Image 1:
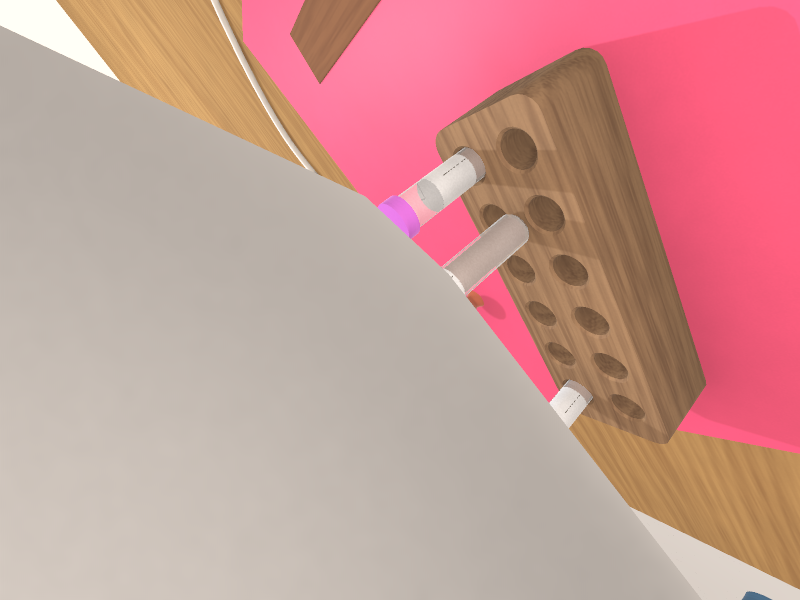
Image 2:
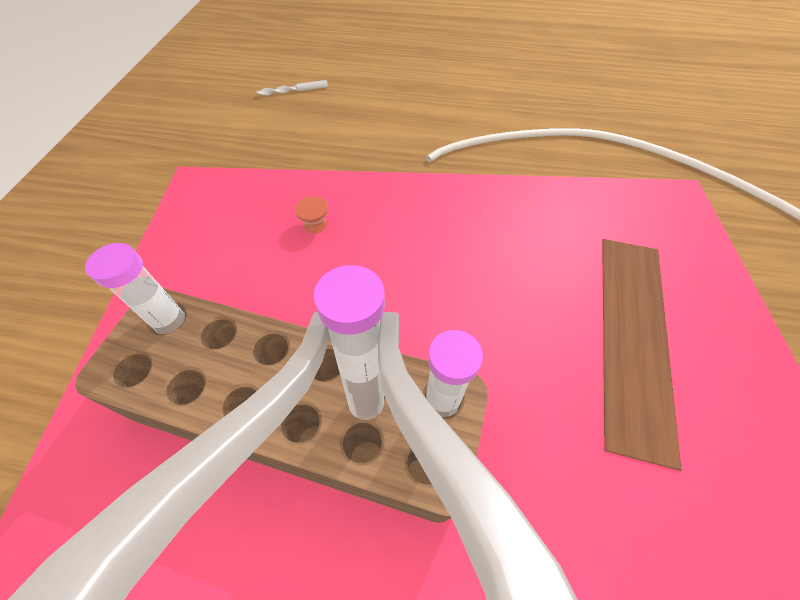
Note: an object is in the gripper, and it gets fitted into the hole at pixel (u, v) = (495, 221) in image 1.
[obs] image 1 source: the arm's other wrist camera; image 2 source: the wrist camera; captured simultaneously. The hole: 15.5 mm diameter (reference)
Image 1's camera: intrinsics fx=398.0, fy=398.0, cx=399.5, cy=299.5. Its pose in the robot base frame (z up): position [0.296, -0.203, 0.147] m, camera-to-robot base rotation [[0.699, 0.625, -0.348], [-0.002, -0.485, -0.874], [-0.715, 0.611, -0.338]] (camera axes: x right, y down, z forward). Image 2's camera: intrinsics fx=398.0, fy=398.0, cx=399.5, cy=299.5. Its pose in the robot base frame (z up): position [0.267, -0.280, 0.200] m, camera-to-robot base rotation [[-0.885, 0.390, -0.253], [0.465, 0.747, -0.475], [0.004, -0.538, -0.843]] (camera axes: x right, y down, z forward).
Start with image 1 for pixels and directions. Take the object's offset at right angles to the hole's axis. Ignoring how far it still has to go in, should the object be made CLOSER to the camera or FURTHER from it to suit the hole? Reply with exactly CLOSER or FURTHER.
FURTHER

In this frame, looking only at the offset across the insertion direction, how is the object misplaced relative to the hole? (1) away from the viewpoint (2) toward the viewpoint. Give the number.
2

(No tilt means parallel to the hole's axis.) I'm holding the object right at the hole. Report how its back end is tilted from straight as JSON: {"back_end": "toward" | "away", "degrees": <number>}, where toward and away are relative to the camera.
{"back_end": "away", "degrees": 1.7}

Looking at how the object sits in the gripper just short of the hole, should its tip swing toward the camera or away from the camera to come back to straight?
Its tip should swing 1.7° away from the camera.

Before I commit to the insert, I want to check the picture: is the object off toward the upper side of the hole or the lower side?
It's off toward the lower side in the picture.

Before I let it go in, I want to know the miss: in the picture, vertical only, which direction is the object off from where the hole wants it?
Down
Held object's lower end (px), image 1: (515, 228)
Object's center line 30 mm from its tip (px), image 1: (466, 270)
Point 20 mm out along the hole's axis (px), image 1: (465, 247)
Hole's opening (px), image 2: (382, 380)
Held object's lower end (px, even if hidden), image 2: (366, 403)
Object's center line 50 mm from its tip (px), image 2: (357, 346)
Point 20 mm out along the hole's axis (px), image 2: (381, 361)
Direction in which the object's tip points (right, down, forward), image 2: [-0.01, 0.56, 0.83]
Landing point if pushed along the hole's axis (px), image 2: (366, 404)
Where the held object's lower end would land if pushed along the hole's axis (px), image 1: (518, 225)
